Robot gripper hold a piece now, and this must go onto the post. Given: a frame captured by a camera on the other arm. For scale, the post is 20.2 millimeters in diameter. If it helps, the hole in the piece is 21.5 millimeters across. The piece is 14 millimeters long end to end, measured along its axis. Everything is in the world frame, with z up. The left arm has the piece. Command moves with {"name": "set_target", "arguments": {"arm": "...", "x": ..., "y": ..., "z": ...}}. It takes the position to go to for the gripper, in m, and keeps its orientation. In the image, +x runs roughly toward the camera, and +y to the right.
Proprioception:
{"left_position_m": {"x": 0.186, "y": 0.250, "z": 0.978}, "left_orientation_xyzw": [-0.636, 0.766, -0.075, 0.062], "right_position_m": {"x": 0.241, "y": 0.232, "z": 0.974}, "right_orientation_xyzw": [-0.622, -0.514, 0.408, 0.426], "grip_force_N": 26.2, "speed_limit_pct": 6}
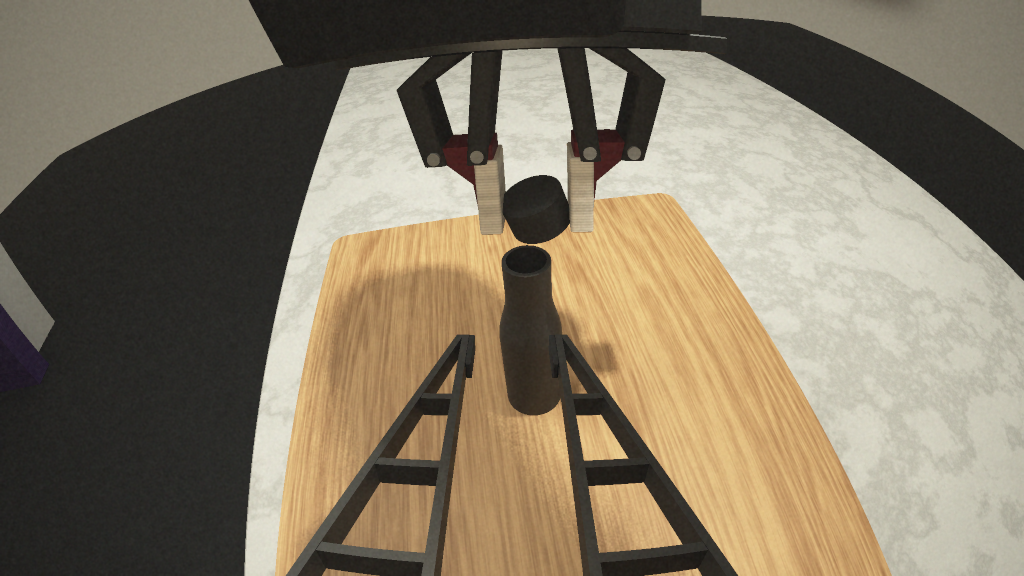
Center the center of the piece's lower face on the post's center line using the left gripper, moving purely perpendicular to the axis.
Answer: {"name": "set_target", "arguments": {"arm": "left", "x": 0.188, "y": 0.243, "z": 0.978}}
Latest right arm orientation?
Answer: [-0.622, -0.514, 0.408, 0.426]
